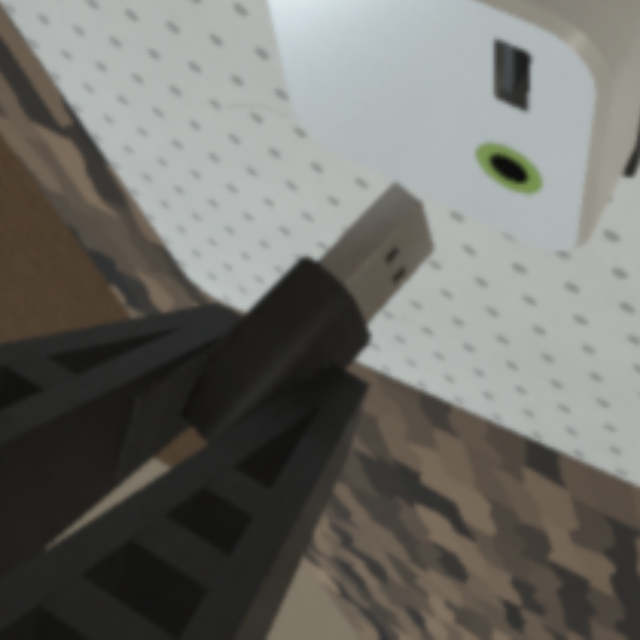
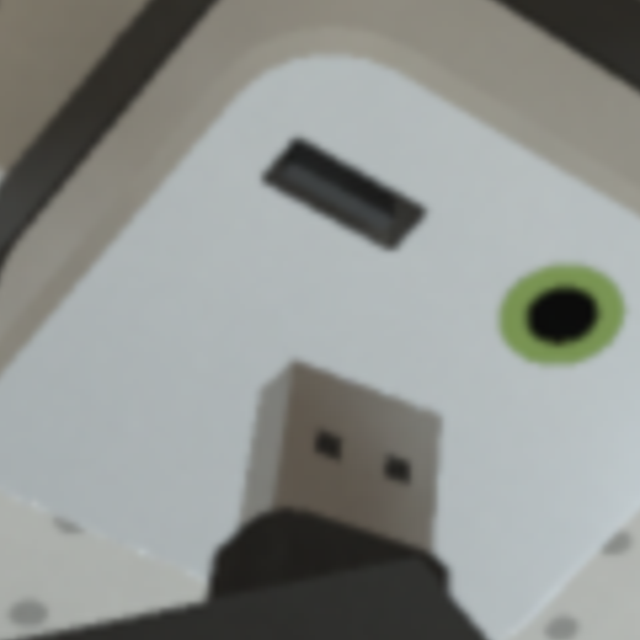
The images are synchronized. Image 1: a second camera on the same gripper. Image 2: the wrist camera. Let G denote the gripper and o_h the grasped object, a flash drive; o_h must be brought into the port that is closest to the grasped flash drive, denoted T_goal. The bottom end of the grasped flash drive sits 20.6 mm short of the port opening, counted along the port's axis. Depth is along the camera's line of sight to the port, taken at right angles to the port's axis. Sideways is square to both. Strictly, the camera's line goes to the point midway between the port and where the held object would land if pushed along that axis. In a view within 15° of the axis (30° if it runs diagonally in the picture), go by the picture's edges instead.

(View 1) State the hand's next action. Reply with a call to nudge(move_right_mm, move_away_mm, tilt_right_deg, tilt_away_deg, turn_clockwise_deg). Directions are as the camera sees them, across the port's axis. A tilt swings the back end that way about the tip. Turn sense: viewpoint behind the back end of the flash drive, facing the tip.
nudge(0.7, -3.2, 11, -9, 2)
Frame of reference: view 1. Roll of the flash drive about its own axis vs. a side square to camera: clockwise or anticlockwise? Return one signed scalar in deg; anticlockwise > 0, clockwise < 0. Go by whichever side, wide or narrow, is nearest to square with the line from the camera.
24
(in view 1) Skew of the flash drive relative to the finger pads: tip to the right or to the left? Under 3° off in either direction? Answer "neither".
right
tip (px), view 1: (416, 215)
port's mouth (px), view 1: (511, 76)
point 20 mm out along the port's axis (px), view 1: (430, 204)
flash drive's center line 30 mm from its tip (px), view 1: (207, 438)
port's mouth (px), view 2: (345, 195)
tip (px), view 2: (352, 401)
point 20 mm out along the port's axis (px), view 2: (332, 363)
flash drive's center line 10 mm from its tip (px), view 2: (338, 531)
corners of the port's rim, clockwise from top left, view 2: (296, 134), (431, 210), (392, 254), (256, 180)
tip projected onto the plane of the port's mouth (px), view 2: (363, 225)
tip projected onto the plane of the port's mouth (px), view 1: (500, 84)
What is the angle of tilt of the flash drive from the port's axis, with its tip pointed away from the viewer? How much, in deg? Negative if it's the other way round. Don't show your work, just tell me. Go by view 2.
-14
